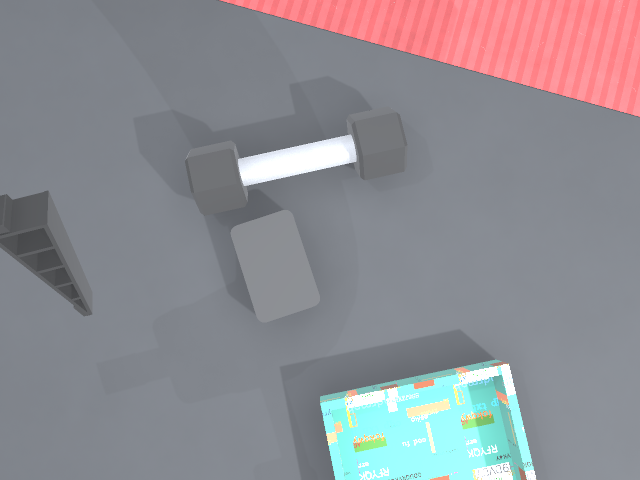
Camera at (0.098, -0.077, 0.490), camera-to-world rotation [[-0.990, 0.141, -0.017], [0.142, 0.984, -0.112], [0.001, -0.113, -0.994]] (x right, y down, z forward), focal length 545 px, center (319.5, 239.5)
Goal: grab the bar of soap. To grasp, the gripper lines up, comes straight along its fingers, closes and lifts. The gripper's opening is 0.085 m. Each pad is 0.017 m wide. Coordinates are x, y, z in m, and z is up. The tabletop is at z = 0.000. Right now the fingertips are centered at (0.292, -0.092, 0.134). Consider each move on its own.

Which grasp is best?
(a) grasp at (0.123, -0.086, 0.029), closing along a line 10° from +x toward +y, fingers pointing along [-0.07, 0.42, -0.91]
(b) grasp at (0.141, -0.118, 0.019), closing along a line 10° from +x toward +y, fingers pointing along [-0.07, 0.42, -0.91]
(b)

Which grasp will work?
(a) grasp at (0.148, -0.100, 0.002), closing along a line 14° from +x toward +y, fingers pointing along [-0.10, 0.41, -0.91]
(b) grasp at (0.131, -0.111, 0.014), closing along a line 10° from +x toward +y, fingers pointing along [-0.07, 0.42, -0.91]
(b)

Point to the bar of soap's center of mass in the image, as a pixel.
(276, 266)

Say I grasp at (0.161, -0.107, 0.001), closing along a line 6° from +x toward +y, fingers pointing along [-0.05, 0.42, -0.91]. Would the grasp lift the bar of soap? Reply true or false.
false

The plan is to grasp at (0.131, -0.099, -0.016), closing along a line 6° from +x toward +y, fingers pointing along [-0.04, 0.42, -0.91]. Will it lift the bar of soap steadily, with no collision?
No.
